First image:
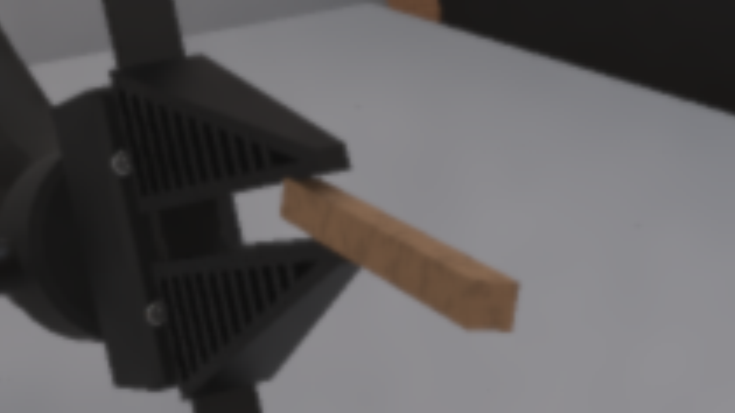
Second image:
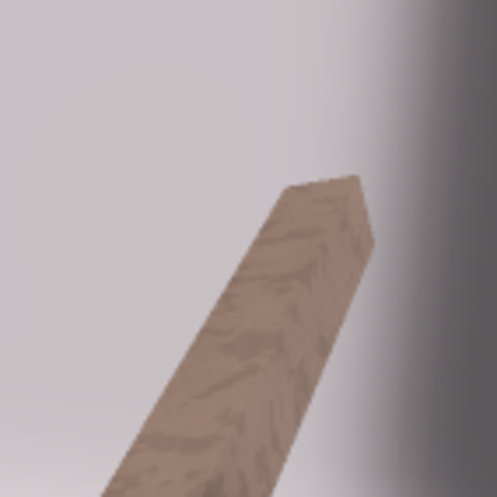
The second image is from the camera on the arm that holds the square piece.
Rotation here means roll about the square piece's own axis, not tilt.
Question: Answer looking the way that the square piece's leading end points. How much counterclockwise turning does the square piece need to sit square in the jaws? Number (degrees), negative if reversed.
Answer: -15
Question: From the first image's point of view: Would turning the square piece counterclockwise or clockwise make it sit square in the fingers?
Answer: Counterclockwise
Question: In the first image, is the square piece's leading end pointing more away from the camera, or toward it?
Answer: Toward
